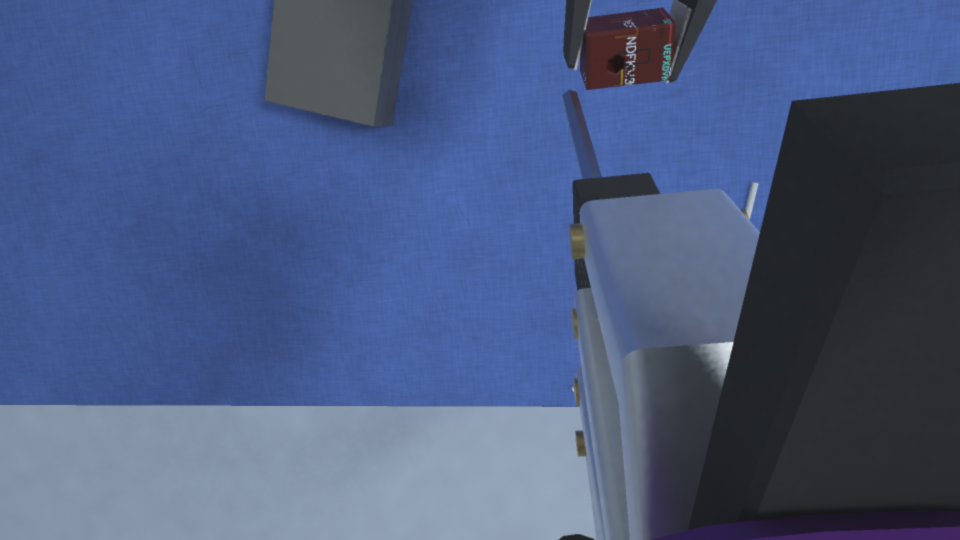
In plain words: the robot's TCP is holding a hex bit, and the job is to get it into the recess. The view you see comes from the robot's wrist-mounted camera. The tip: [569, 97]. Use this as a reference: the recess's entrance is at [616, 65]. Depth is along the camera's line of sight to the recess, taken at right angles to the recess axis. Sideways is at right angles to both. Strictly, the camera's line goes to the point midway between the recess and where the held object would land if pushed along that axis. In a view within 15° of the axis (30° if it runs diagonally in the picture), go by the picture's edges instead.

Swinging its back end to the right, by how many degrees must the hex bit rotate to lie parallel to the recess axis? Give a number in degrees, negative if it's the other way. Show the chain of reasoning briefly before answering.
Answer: Tip at [569, 97]
30 mm back along its center line: [583, 147]
If it were straight, that would be at [583, 147]
The difference has a component of 0.0 px to the right
At about 4.22 px/mm, that's 0.0 / 4.22 = 0.0 mm
Its back end leans asin(0.0 / 30) = 0° that way
So: 0

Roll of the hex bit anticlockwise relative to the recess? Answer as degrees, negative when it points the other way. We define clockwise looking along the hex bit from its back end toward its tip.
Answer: 5

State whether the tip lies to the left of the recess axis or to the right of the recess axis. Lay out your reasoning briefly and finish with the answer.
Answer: Tip at [569, 97], recess at [616, 65]
Gap along the axis ≈ 13.9 mm
Pushed straight in, it lands at [564, 78]
Its miss has a component of 52.9 px to the left
Scale that way ≈ 3.48 px/mm
Offset = 52.9 / 3.48 = 15.2 mm
So: left

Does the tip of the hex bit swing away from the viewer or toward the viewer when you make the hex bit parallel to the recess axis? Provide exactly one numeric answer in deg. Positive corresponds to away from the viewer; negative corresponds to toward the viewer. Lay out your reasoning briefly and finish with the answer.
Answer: If it were straight, the hex bit would be seen about 24° from end-on
It's seen about 24° from end-on
Its back end leans 24 - 24 = 0°
So: 0

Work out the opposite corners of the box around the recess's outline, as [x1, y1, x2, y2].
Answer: [607, 56, 624, 74]

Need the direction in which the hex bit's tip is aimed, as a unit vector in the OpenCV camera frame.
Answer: [0.01, -0.64, 0.76]

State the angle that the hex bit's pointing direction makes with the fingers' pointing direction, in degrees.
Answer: 0

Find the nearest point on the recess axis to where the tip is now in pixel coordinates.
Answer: [624, 83]

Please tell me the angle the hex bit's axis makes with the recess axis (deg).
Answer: 0
